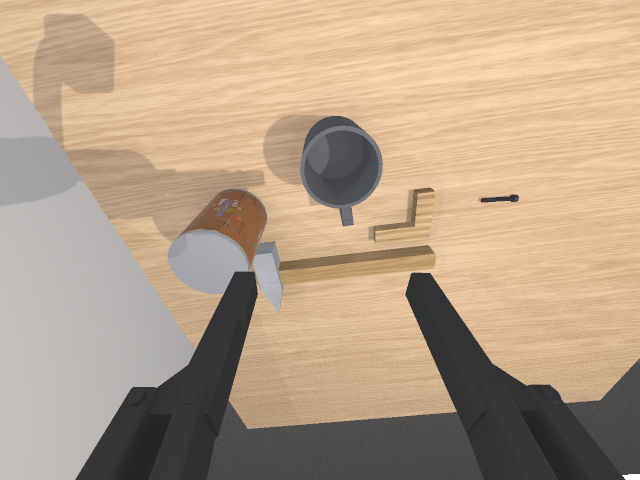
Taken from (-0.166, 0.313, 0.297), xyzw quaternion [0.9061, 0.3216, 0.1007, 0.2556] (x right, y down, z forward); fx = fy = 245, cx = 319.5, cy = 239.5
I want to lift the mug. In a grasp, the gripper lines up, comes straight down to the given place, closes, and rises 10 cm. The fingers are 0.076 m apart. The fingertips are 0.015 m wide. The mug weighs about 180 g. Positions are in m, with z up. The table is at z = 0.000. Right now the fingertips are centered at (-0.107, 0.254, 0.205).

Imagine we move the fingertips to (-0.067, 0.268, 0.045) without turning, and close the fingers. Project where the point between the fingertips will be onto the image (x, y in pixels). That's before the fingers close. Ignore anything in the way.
(360, 193)

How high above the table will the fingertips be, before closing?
0.045 m

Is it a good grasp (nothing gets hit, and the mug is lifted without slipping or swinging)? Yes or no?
No
